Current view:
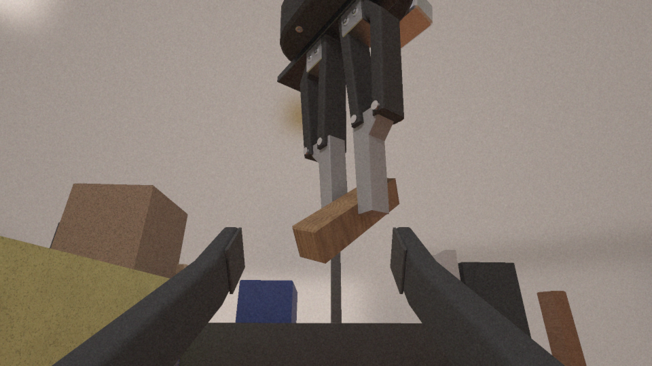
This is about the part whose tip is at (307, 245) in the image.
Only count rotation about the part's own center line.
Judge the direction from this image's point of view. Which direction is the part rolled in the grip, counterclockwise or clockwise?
clockwise
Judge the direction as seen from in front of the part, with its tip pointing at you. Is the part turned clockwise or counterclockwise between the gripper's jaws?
clockwise
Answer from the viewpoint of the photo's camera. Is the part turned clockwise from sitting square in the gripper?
yes
